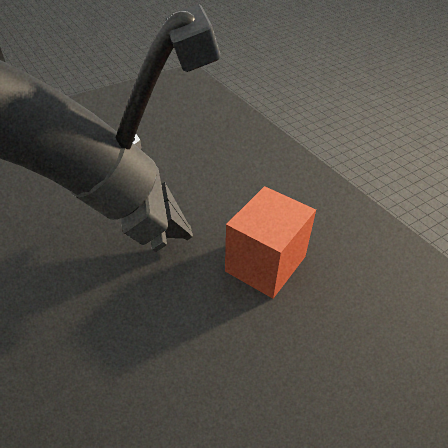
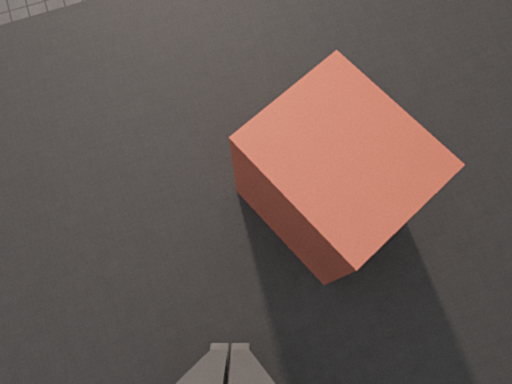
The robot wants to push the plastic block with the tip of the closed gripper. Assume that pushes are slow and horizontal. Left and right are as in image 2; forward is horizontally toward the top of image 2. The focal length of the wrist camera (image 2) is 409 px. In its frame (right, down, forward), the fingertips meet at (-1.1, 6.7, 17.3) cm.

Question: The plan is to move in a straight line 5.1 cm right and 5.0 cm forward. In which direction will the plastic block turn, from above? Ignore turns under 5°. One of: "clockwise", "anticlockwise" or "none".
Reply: anticlockwise

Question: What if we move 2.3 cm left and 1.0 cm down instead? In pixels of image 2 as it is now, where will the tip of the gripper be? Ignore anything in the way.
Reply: (181, 348)

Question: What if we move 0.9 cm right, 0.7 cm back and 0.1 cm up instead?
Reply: (252, 368)
